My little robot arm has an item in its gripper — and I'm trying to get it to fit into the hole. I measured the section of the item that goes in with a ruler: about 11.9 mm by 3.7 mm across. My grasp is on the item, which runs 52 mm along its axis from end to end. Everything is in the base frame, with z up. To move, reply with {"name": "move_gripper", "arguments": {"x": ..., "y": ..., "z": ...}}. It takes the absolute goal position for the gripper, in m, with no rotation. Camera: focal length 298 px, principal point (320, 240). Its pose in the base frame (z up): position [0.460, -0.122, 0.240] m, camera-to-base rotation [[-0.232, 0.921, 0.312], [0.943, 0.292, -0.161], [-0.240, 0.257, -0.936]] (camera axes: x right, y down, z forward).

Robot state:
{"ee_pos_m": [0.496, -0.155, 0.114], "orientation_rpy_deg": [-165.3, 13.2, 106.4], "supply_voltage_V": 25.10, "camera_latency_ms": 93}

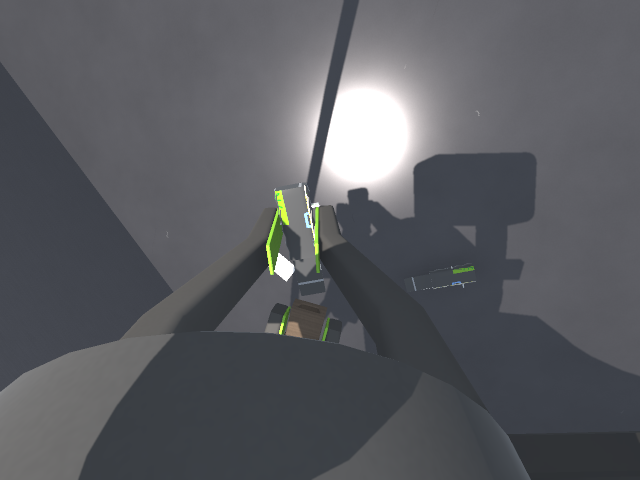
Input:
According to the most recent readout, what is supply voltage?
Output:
25.10 V
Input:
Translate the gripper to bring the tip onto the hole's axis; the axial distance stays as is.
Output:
{"name": "move_gripper", "arguments": {"x": 0.496, "y": -0.155, "z": 0.112}}
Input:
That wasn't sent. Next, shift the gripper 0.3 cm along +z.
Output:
{"name": "move_gripper", "arguments": {"x": 0.496, "y": -0.155, "z": 0.117}}
